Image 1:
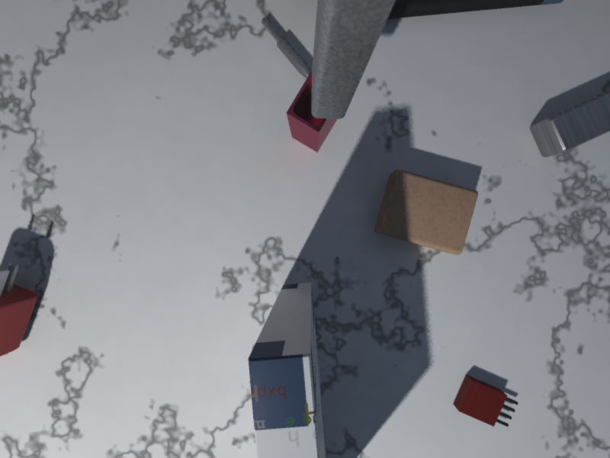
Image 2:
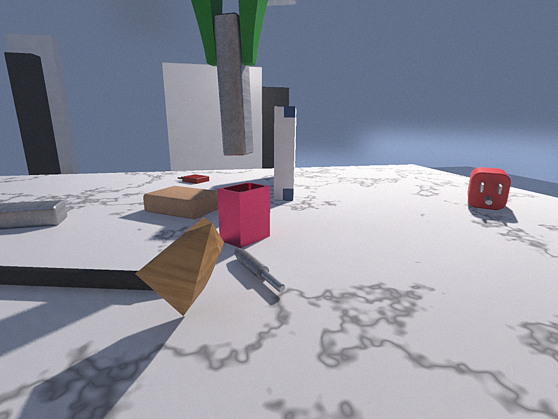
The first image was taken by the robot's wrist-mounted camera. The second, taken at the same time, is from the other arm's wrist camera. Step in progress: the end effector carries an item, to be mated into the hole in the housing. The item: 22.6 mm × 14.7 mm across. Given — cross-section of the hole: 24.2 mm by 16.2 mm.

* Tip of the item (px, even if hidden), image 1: (328, 92)
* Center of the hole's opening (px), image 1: (316, 99)
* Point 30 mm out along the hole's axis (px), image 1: (317, 58)
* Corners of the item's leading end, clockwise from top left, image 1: (313, 66), (344, 68), (343, 117), (313, 116)
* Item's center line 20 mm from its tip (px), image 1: (335, 61)
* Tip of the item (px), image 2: (239, 154)
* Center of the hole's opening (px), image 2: (244, 187)
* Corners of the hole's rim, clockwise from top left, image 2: (221, 188), (248, 182), (266, 186), (239, 192)
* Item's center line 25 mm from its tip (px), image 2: (236, 113)
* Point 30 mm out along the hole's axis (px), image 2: (243, 138)
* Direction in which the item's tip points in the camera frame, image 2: [0.03, 0.97, 0.24]
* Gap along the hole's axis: 19.7 mm
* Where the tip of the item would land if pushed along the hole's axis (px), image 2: (239, 184)
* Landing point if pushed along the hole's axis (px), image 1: (325, 114)
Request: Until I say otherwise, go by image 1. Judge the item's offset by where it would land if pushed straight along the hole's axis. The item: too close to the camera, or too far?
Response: Too close
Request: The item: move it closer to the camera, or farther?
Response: Farther
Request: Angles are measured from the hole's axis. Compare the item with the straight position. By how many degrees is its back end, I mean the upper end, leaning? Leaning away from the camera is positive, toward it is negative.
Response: -1.6°
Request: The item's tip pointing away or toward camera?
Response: away
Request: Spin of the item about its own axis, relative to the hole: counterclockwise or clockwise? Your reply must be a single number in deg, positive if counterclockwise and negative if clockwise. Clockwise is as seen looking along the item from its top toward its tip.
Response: +30.0
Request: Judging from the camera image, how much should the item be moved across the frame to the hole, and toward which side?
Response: 5.4 mm toward the left
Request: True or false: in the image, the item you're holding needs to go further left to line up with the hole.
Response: True
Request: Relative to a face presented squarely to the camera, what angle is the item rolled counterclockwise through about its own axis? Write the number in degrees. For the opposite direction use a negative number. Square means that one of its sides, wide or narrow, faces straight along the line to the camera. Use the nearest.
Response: +12.0
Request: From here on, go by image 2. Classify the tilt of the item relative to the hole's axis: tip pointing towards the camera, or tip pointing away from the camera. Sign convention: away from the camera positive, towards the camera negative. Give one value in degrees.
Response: -2.4
